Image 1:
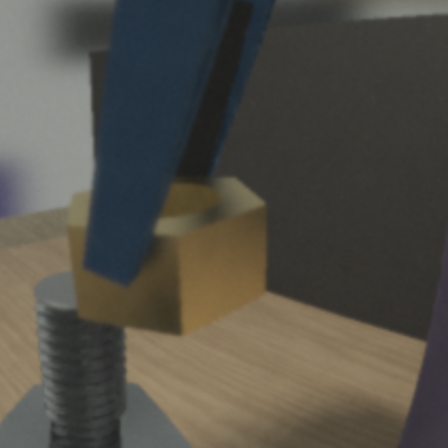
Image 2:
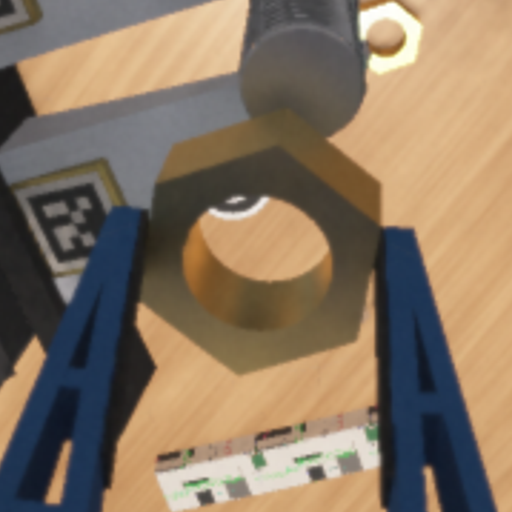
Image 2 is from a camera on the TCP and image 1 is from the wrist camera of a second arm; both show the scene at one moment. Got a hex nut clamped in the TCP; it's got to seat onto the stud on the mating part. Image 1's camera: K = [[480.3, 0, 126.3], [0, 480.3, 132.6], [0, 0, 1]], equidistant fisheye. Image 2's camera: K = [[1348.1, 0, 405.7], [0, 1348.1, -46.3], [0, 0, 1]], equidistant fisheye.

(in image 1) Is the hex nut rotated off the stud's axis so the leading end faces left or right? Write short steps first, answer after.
Leading end at [166, 286]
10 mm back along its center line: [162, 223]
If it were straight, that would be at [167, 222]
The difference has a component of 5.0 px left
At about 7.0 px/mm, that's 5.0 / 7.0 = 0.7 mm
Its tail end leans asin(0.7 / 10) = 4° that way, so its leading end points right
=> right
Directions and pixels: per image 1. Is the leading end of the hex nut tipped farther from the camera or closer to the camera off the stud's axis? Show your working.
If it were straight, the hex nut would be seen about 66° from end-on
It's seen about 63° from end-on
Its tail end leans 66 - 63 = 3° closer to the camera, so its leading end points farther from the camera
=> farther
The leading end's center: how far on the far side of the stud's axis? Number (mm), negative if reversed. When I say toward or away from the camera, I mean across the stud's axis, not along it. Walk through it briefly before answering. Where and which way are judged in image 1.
Image 1: leading end at [166, 286], stud at [78, 286]
Image 2: leading end at [267, 219], stud at [302, 85]
Let g be the gap along the axis, d the offset away from image 1's camera, and s the offset to the right in image 1
s ≈ 13.8 mm
In image 1 it looks -0.7 mm out along the axis: 0.91 g + 0.41 d - 0.04 s = -0.7
In image 2 it looks -4.0 mm across the axis (right is positive): 0.94 d + 0.33 s = -4.0
Solving: g = 3.9 mm, d = -9.1 mm
=> -9.1
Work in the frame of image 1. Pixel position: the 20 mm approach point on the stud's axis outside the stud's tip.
[74, 170]
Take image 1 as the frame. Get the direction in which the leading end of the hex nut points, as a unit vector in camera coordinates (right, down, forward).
[0.08, 0.99, 0.15]
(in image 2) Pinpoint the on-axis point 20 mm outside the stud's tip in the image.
[301, 150]
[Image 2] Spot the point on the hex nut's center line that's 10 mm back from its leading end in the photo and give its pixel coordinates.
[260, 252]
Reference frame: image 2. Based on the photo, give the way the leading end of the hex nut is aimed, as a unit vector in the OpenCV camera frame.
[-0.01, -0.20, 0.98]
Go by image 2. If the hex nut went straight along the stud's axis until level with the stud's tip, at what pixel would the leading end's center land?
[268, 205]
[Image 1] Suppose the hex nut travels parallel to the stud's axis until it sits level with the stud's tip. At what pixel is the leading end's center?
[166, 309]
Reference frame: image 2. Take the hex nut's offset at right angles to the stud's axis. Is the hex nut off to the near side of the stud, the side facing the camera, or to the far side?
far
